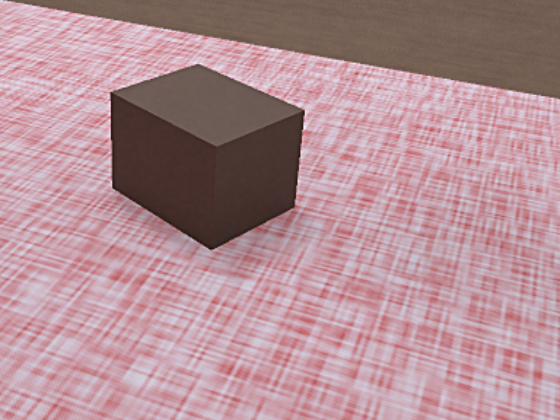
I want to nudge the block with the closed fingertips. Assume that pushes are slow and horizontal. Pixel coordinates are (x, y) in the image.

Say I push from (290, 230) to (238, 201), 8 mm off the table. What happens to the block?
It slides along with almost no turn.

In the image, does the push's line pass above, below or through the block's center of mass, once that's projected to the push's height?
Through it

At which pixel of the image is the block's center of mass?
(204, 150)

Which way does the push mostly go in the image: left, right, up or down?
left
